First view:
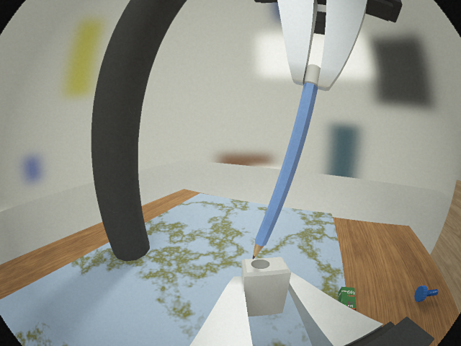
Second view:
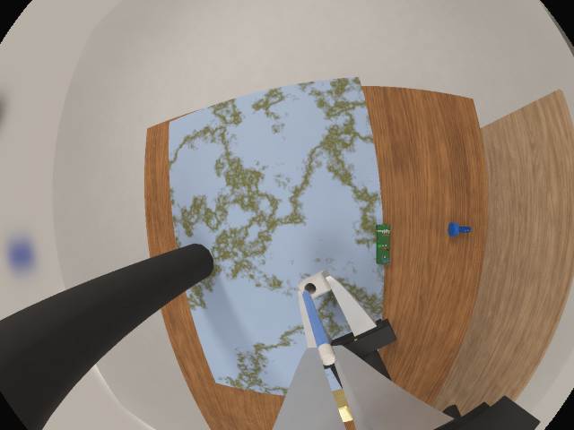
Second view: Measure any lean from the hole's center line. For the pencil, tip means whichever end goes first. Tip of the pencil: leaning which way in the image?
Left

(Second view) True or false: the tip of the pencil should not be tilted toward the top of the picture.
True

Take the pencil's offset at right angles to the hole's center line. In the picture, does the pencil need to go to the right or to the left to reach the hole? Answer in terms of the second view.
It needs to go to the right.

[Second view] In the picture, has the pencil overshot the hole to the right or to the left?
It has overshot to the left.
